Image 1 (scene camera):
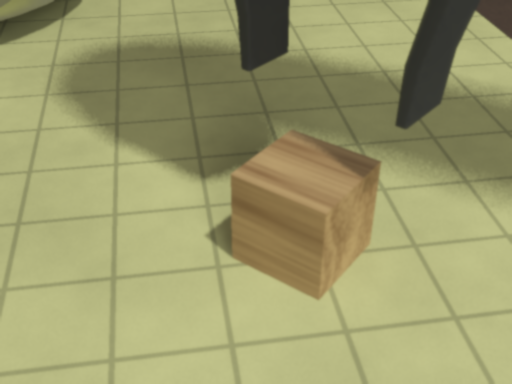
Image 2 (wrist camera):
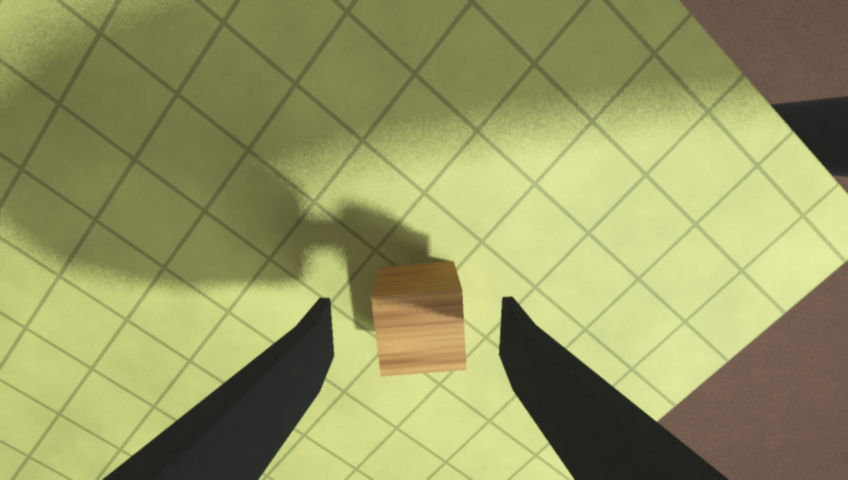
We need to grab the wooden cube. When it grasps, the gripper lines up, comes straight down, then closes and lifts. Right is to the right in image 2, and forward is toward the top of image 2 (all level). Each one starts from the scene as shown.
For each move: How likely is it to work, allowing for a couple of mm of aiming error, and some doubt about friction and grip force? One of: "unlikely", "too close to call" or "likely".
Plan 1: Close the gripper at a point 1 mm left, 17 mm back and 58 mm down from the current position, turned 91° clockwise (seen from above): likely
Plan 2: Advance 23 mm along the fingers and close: unlikely
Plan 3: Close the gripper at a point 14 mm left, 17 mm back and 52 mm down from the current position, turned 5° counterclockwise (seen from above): unlikely
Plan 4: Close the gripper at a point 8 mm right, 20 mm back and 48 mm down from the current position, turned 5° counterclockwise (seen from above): likely
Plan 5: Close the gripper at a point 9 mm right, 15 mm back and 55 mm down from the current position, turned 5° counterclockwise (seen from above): likely
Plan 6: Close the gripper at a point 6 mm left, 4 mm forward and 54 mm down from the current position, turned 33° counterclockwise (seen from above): unlikely
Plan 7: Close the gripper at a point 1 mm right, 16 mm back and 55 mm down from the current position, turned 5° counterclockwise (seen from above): likely
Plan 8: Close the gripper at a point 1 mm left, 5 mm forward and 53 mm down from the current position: likely
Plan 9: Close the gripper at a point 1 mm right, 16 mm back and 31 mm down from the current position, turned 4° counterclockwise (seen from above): likely
